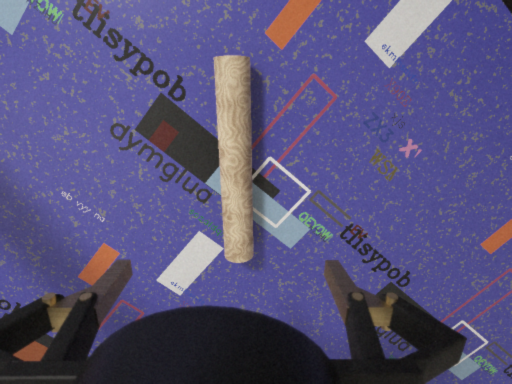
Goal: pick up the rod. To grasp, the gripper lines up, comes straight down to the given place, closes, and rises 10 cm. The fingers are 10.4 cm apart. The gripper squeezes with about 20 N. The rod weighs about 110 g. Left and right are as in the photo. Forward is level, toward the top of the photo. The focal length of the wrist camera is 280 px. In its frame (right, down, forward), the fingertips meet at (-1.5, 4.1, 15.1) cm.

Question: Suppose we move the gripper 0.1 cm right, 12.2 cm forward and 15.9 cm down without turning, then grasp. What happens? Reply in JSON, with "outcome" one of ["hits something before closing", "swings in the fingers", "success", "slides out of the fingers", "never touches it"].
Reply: {"outcome": "success"}

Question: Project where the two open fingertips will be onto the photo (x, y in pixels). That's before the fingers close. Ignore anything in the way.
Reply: (181, 55) and (293, 58)

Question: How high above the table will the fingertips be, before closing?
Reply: 1.3 cm
